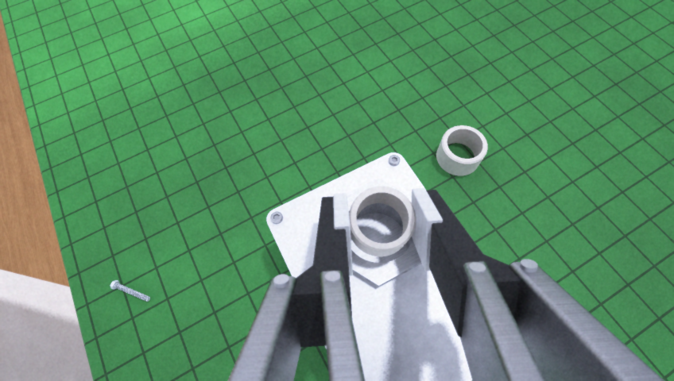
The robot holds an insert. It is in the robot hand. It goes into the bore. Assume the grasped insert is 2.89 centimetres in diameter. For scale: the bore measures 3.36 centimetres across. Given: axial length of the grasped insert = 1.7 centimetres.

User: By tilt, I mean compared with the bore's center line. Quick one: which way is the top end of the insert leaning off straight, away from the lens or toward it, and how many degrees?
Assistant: Toward the lens, 6°
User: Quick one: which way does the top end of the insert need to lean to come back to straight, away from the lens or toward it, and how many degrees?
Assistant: Away from the lens, 6°
